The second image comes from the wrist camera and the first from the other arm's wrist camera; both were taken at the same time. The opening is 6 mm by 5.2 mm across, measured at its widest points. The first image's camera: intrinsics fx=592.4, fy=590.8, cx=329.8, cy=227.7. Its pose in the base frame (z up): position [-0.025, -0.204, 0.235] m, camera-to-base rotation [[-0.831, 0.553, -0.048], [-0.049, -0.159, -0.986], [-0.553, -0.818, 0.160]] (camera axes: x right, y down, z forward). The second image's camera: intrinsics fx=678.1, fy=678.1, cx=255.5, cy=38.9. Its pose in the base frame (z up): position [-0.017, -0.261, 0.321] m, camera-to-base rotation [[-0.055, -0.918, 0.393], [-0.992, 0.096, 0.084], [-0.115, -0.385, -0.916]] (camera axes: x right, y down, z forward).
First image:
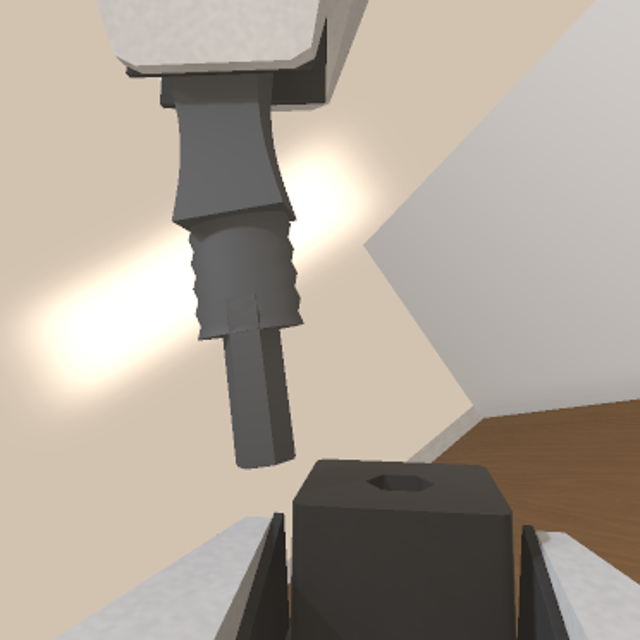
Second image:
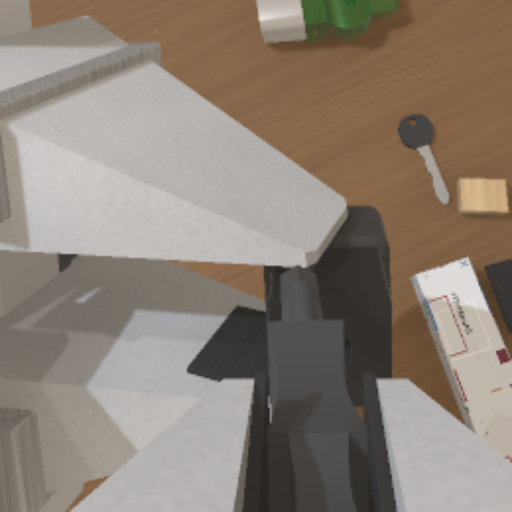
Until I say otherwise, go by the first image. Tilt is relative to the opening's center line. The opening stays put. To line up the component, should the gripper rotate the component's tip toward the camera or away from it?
Rotate the tip 4° away from the camera.

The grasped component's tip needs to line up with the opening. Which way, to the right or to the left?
Right

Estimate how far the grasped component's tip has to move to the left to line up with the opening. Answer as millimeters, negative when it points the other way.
-11.6

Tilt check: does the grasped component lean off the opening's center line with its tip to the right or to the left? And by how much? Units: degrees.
Right, 9°

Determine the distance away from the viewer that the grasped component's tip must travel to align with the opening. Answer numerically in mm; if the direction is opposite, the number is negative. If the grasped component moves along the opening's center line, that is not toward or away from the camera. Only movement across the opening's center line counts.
2.8

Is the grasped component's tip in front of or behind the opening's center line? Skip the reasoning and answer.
In front

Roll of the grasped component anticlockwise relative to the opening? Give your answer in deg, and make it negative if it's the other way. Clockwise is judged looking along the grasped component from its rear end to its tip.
0

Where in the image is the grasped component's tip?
(266, 462)

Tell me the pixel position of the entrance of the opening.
(400, 482)

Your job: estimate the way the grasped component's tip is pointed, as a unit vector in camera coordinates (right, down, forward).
[0.15, 0.96, -0.22]

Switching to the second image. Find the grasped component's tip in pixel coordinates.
(298, 283)

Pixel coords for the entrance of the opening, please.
(331, 351)

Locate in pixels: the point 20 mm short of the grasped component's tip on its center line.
(306, 364)

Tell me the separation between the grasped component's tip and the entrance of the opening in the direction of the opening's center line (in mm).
2.1 mm

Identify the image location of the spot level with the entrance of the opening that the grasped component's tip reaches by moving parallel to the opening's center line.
(298, 275)

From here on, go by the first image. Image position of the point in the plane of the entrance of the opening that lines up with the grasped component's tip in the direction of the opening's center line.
(265, 489)
